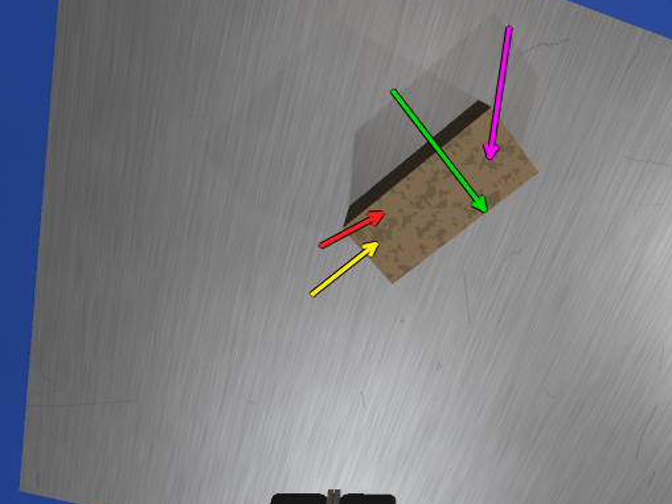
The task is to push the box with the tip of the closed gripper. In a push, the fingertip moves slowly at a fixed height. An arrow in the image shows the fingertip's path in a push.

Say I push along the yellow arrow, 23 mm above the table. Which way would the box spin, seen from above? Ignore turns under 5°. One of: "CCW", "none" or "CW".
none
